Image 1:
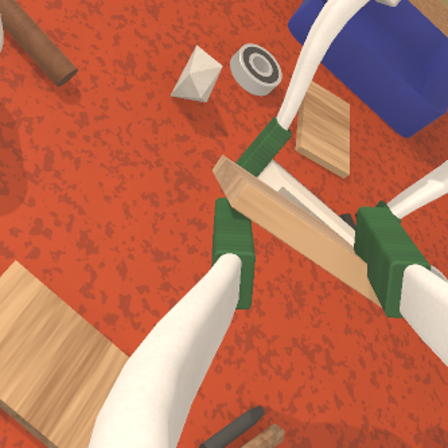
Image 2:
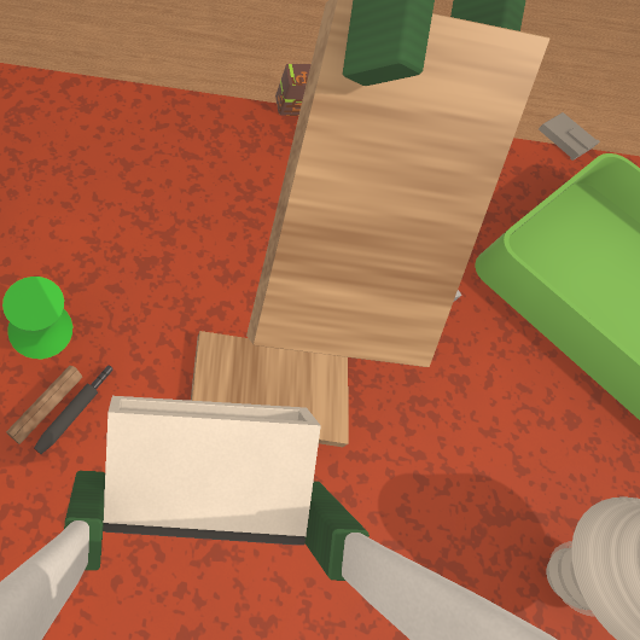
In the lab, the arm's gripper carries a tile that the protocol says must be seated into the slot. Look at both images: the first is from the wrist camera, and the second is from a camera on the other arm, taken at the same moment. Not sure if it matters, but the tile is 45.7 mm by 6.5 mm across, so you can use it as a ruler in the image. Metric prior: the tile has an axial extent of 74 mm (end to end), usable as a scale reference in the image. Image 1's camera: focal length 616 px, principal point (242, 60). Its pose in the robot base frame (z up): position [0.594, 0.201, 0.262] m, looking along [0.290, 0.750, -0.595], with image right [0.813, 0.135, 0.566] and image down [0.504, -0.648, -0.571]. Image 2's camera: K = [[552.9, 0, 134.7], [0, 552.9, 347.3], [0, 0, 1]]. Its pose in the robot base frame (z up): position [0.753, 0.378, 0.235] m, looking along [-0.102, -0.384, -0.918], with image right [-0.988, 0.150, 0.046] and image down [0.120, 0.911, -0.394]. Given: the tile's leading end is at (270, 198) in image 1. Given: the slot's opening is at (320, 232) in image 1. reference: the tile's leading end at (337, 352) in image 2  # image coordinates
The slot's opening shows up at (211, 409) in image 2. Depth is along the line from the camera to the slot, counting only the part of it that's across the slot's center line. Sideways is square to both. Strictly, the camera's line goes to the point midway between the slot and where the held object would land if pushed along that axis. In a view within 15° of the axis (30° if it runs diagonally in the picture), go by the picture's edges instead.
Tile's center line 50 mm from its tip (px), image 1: (299, 228)
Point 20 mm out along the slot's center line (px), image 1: (333, 253)
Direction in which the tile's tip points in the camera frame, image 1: [-0.11, 0.06, 0.99]
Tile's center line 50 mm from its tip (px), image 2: (401, 141)
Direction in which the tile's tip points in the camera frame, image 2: [-0.15, 0.93, 0.34]
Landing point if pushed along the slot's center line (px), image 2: (328, 417)
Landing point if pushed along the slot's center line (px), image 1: (263, 183)
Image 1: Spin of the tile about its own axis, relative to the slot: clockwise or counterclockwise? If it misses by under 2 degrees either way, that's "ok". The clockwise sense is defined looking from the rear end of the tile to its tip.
Counterclockwise
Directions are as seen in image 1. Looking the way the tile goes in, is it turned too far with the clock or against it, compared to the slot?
Against it
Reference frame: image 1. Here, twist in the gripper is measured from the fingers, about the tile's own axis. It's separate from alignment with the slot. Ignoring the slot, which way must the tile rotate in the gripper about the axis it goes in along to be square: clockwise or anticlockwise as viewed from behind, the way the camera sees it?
anticlockwise
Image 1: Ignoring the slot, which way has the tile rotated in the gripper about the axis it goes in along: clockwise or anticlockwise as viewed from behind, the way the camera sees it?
clockwise
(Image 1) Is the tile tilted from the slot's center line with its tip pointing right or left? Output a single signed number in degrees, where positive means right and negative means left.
-4.5
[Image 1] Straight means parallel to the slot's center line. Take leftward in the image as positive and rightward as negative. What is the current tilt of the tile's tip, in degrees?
4.5°
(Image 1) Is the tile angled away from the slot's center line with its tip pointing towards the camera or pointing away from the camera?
Away
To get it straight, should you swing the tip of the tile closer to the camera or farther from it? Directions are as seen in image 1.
closer
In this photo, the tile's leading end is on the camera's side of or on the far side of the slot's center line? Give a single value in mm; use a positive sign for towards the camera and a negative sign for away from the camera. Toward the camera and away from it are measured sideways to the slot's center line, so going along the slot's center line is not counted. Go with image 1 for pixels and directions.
28.5
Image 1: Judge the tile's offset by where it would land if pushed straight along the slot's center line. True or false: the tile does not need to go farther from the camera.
False
